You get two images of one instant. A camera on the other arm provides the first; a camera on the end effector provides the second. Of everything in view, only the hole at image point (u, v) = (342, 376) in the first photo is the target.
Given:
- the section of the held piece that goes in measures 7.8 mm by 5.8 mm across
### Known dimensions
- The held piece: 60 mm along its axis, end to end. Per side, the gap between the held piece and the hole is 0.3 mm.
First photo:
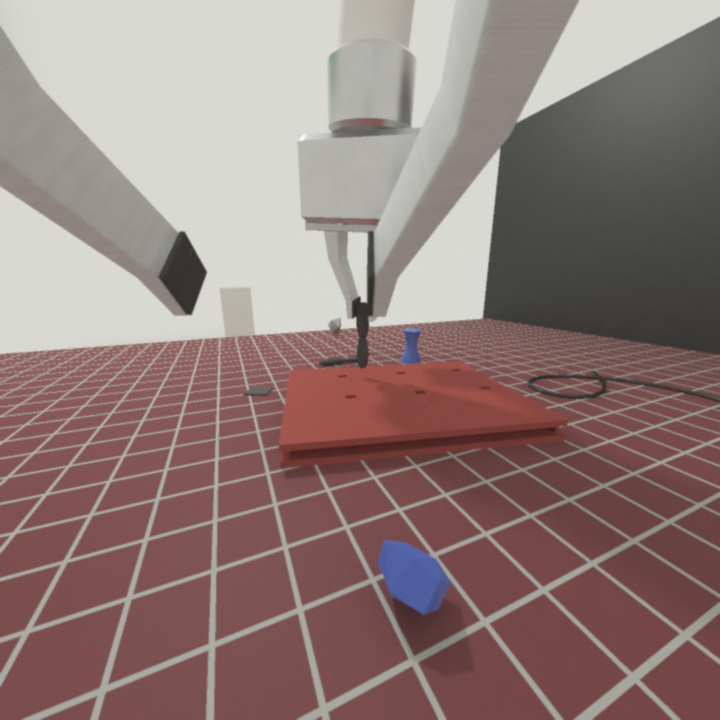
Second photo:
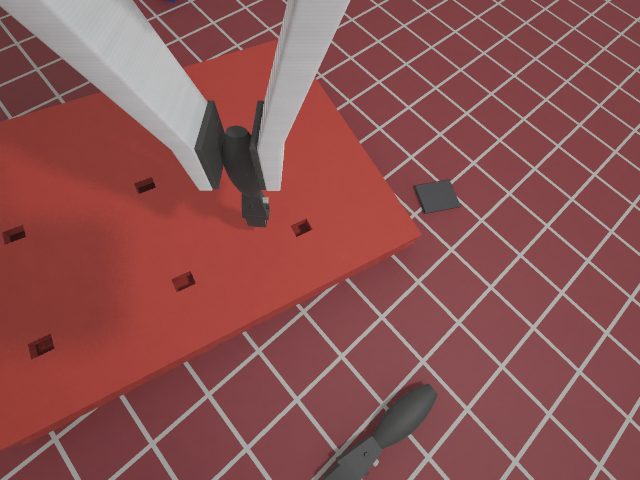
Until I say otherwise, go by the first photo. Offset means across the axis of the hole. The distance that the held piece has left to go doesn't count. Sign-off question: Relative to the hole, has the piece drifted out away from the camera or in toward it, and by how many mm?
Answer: In toward the camera, 3.8 mm
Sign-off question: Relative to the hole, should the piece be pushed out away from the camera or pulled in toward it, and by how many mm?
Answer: Out away from the camera, 3.8 mm
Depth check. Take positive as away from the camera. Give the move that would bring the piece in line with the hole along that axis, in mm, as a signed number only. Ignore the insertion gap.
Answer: +3.8
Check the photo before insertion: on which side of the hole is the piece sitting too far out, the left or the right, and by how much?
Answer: The right, 18.7 mm
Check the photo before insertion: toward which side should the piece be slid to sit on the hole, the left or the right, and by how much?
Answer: The left, 18.7 mm
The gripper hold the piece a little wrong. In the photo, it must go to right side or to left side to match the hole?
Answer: Left side
